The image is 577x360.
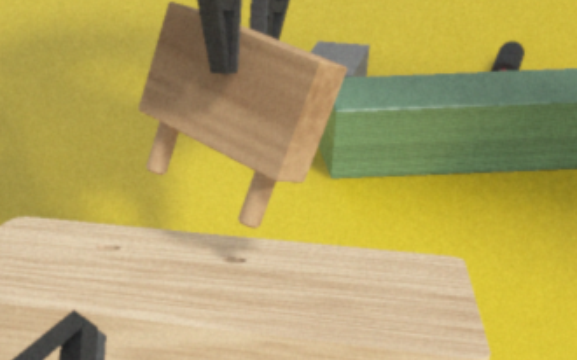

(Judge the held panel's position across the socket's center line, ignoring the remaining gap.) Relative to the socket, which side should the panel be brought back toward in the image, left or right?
Left

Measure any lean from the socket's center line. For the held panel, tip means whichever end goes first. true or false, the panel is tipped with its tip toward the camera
false

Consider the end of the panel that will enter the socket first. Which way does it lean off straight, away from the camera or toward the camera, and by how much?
Away from the camera, 4°

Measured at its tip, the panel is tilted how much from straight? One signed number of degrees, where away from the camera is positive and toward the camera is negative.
+4°

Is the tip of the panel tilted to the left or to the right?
The tip is tilted to the left.
